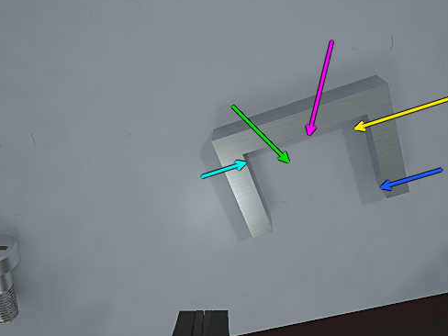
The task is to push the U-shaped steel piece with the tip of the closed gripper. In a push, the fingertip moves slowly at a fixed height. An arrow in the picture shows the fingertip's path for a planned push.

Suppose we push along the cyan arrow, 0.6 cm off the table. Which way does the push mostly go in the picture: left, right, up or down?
right

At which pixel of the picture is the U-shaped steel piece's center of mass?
(306, 146)

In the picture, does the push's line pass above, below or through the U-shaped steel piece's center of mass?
Through it

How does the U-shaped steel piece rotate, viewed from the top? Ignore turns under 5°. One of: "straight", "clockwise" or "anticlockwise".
straight
